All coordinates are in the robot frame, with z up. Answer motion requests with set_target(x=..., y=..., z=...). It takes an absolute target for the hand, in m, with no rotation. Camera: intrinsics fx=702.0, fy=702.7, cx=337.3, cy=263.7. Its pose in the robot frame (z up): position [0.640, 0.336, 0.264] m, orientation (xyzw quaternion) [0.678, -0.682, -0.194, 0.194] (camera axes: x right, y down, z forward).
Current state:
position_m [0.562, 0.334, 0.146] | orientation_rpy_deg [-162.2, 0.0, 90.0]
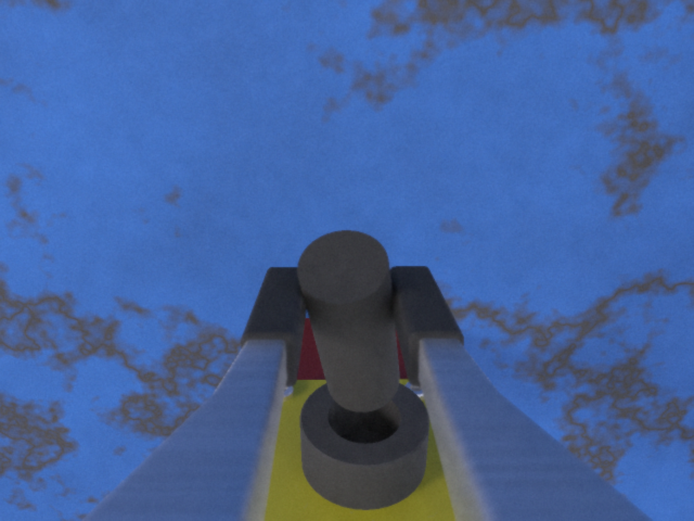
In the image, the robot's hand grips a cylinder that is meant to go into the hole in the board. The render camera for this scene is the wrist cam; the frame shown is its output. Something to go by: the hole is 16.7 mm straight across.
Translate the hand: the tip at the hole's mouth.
set_target(x=0.552, y=0.334, z=0.147)
